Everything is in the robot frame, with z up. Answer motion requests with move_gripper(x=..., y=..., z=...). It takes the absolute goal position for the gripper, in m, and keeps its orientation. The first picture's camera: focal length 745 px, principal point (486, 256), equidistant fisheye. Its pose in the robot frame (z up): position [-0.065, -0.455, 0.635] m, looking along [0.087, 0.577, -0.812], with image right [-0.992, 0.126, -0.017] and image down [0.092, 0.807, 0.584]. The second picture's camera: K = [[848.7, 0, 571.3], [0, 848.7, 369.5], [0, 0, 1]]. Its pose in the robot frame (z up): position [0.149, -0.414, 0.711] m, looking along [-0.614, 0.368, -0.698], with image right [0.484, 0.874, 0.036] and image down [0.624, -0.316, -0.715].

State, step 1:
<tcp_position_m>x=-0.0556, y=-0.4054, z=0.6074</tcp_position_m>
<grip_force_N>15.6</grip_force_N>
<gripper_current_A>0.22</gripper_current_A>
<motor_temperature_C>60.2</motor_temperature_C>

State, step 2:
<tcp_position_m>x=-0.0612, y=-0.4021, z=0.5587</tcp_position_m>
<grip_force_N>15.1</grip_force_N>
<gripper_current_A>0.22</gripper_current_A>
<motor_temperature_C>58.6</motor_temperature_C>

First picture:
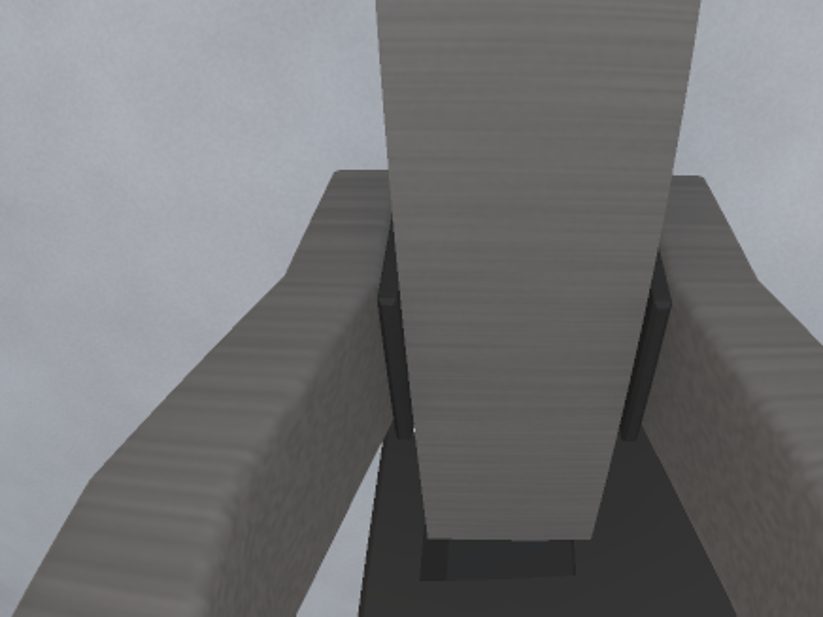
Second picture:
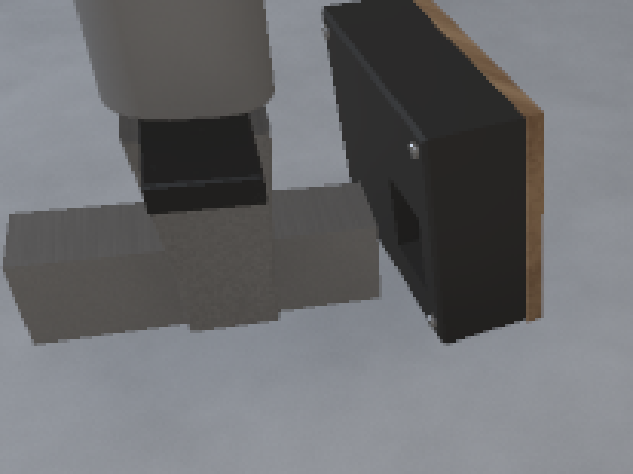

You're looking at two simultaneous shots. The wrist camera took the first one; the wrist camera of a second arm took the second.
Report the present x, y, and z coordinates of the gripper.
x=-0.0612, y=-0.4021, z=0.5587

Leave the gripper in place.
move_gripper(x=-0.0612, y=-0.4021, z=0.5587)
